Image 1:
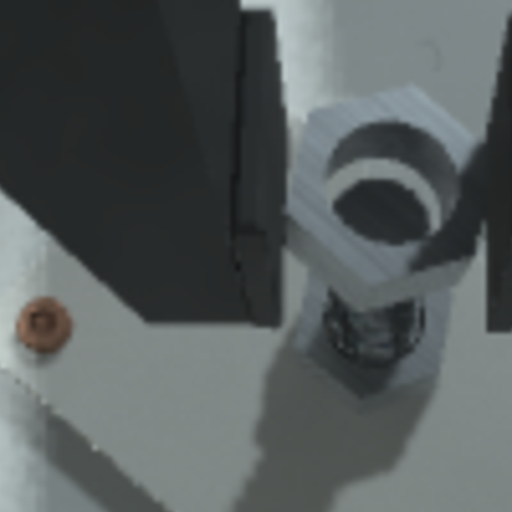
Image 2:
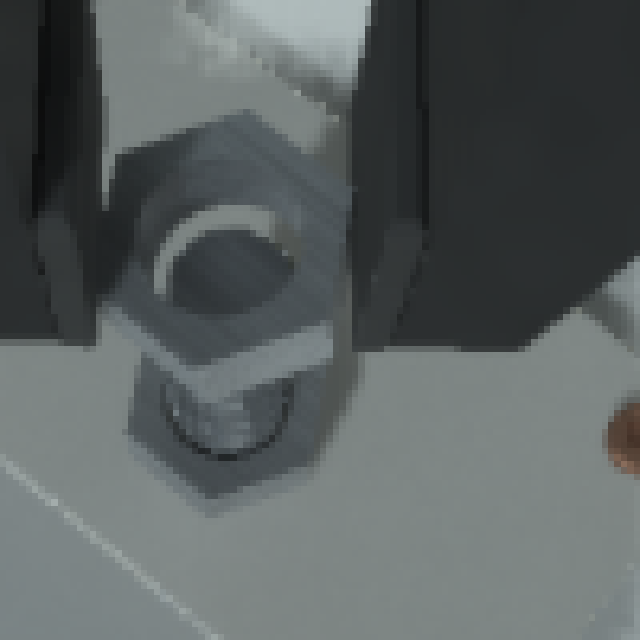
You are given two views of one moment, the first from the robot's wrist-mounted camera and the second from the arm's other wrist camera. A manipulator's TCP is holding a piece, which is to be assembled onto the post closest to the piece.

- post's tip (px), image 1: [378, 225]
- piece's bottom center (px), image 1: [378, 216]
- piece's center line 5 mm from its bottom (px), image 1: [388, 191]
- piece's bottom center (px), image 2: [232, 278]
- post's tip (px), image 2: [232, 288]
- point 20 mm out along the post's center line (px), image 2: [239, 150]
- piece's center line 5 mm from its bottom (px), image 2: [223, 247]
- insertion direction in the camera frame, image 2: [0.01, 0.17, 0.99]
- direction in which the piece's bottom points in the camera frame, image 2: [0.12, 0.17, 0.98]
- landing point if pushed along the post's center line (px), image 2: [232, 289]
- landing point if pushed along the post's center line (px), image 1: [378, 225]
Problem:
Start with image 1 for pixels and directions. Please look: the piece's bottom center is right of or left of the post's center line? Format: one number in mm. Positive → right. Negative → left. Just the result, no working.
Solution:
0.0
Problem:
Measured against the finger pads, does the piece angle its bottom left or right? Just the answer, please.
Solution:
left
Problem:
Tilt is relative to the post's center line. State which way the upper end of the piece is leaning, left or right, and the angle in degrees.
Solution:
Right, 6 degrees
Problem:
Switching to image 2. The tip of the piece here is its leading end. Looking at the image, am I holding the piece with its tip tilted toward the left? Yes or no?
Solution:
No
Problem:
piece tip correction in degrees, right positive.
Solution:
-6
